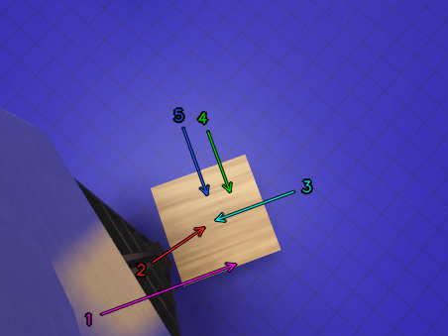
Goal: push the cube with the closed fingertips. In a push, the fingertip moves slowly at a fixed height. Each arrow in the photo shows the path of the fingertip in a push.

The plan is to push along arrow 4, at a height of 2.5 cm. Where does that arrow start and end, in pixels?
From (207, 131) to (229, 191)

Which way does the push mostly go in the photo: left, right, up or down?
down

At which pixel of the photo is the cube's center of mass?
(216, 219)

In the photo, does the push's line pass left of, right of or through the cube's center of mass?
Right of it

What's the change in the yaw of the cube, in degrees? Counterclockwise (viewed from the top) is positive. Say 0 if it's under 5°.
-14
